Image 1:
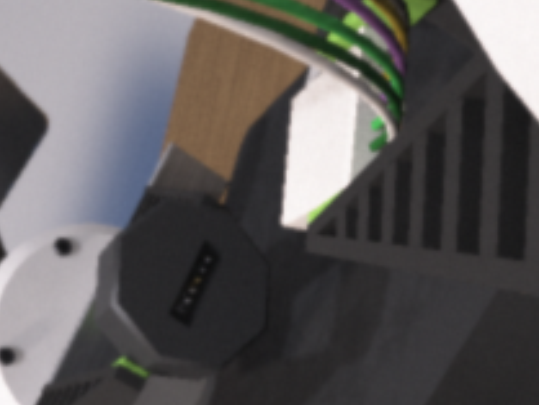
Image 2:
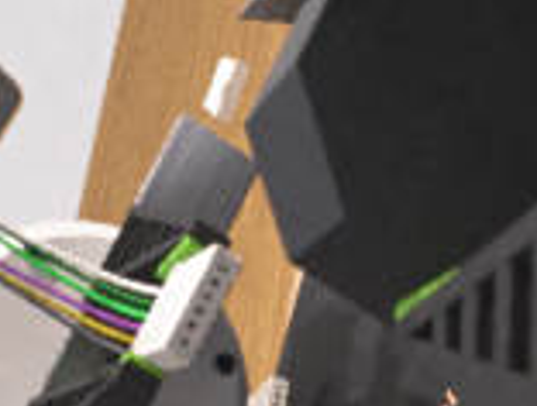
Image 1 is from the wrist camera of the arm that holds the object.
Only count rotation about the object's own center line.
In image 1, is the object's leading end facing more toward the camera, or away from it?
Away
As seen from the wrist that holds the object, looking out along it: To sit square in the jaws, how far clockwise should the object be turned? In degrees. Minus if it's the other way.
0
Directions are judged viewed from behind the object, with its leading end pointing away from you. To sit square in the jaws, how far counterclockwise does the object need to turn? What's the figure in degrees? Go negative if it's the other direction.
0
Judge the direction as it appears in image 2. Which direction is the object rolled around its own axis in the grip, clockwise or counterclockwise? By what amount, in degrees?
0 deg
